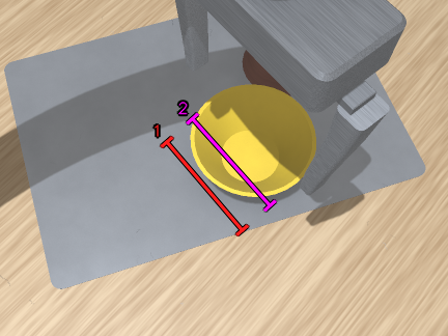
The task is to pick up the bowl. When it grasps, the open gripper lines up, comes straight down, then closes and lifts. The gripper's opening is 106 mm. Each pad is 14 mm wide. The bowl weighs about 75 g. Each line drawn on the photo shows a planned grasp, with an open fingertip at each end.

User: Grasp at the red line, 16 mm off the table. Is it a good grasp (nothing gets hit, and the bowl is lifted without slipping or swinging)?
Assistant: No.
